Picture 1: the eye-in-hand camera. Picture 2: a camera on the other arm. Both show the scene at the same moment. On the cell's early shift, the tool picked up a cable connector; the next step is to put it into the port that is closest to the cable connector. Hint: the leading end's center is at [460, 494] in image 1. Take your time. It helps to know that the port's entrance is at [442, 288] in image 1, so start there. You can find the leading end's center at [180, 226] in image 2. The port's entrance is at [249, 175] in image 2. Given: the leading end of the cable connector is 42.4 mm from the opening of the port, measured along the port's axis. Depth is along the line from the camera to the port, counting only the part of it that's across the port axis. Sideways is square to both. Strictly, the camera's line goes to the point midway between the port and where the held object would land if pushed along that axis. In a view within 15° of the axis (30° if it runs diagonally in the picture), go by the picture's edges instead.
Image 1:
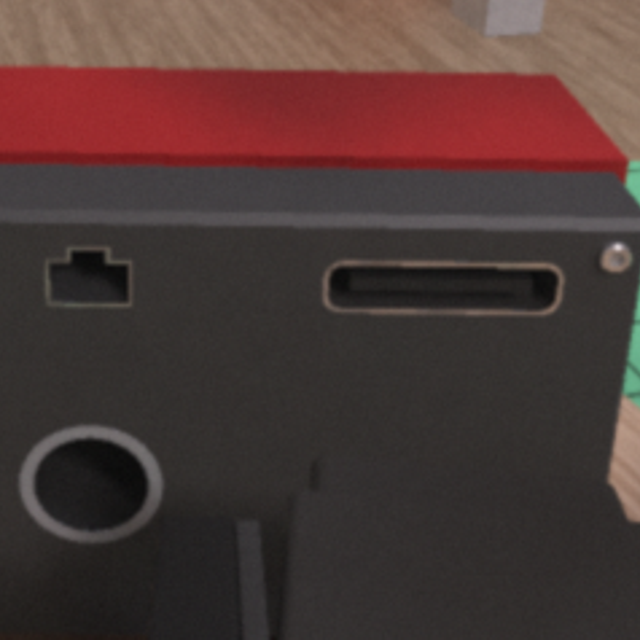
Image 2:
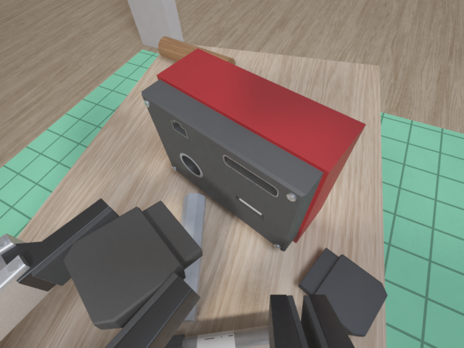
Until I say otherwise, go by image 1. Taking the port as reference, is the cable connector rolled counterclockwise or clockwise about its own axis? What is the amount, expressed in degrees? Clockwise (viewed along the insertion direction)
1° counterclockwise

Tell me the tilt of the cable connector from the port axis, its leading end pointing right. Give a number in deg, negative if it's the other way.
4

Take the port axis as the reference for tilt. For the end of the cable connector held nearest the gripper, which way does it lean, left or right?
left

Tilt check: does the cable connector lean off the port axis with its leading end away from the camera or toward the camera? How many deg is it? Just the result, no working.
12° away

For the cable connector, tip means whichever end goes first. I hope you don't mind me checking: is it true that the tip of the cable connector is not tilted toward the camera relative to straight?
Yes
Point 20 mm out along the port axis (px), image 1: [476, 371]
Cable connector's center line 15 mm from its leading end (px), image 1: [476, 581]
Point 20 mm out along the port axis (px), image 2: [224, 201]
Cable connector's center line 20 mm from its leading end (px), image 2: [141, 252]
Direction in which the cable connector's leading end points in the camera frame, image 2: [0.75, -0.47, 0.46]
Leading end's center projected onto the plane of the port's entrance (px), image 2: [238, 168]
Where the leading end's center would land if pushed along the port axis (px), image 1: [393, 289]
